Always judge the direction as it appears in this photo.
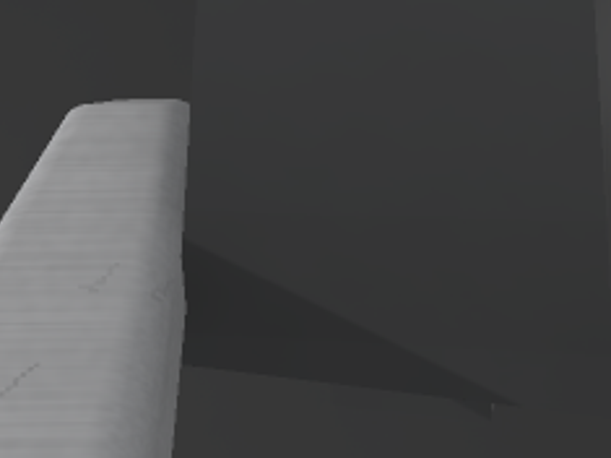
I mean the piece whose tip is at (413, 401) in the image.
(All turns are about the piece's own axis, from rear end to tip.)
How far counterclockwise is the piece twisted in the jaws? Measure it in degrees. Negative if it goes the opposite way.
-9
